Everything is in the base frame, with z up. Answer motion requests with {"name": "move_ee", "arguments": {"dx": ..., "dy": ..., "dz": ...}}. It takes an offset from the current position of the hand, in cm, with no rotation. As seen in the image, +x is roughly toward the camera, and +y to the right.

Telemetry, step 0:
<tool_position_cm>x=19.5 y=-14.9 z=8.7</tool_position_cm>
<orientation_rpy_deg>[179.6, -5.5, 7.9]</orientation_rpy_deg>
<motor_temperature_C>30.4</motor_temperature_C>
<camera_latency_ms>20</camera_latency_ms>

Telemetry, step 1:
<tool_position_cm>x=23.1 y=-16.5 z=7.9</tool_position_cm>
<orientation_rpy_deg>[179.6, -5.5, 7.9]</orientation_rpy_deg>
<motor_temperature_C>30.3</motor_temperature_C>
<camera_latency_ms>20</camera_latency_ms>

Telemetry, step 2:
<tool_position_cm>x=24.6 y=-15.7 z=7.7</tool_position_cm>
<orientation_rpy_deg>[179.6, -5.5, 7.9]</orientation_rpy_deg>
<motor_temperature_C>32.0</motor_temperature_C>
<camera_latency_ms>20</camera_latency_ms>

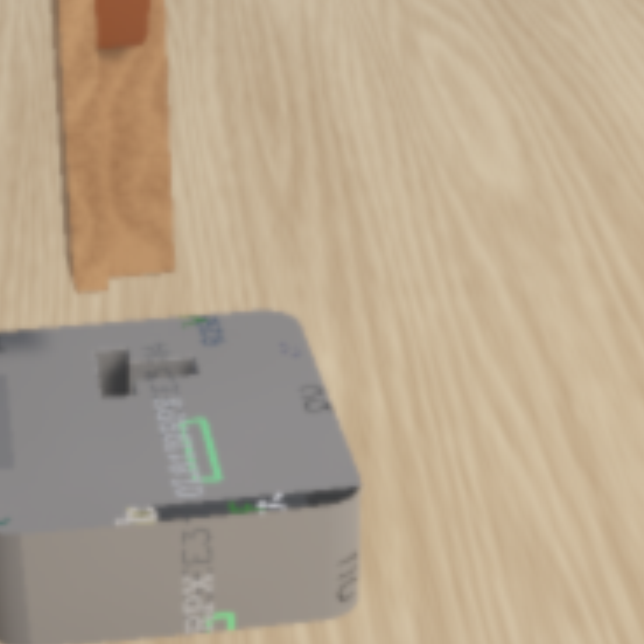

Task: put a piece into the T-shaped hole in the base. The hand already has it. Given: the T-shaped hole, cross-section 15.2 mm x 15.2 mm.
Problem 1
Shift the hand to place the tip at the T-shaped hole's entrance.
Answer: {"name": "move_ee", "arguments": {"dx": -1.2, "dy": 0.3, "dz": -2.3}}

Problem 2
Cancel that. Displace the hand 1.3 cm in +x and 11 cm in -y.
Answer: {"name": "move_ee", "arguments": {"dx": 1.3, "dy": -11.0, "dz": 0.0}}

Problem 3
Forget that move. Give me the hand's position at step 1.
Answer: x=23.1 y=-16.5 z=7.9

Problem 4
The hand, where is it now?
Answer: x=24.6 y=-15.7 z=7.7
